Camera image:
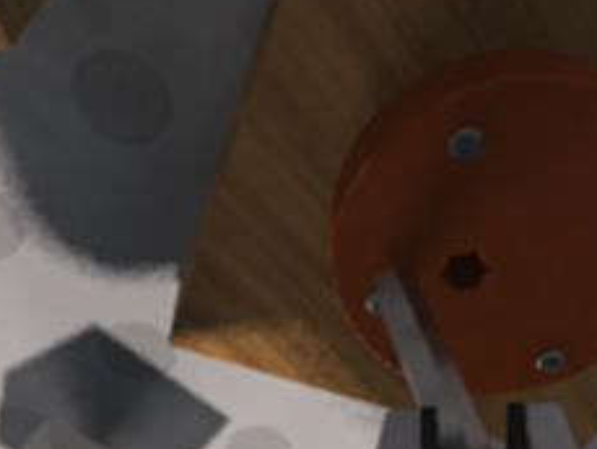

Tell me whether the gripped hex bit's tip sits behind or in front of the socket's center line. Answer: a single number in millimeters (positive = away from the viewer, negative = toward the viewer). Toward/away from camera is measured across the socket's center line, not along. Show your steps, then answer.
Tip at (393, 282), socket at (465, 272)
Gap along the axis ≈ 2.3 mm
Pushed straight in, it lands at (392, 275)
Its miss has a component of 11.0 px toward the viewer
Scale that way ≈ 4.67 px/mm
Offset = 11.0 / 4.67 = 2.4 mm
Answer: -2.4
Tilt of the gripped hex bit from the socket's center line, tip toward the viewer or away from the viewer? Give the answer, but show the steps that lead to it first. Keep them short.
Tip at (393, 282)
30 mm back along its center line: (442, 400)
If it were straight, that would be at (407, 393)
The difference has a component of 14.9 px away from the viewer
At about 4.77 px/mm, that's 14.9 / 4.77 = 3.1 mm
Its rear end leans asin(3.1 / 30) = 6° that way, so its tip points toward the viewer
Answer: Toward
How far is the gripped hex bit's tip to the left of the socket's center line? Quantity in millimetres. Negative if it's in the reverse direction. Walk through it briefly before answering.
Tip at (393, 282), socket at (465, 272)
Gap along the axis ≈ 2.3 mm
Pushed straight in, it lands at (392, 275)
Its miss has a component of 71.9 px to the left
Scale that way ≈ 5.5 px/mm
Offset = 71.9 / 5.5 = 13.1 mm
Answer: 13.1
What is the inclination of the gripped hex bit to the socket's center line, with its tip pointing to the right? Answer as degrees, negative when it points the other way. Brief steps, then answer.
Tip at (393, 282)
30 mm back along its center line: (442, 400)
If it were straight, that would be at (407, 393)
The difference has a component of 32.3 px to the right
At about 6.42 px/mm, that's 32.3 / 6.42 = 5.0 mm
Its rear end leans asin(5.0 / 30) = 10° that way, so its tip points to the left
Answer: -10
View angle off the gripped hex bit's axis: 41°
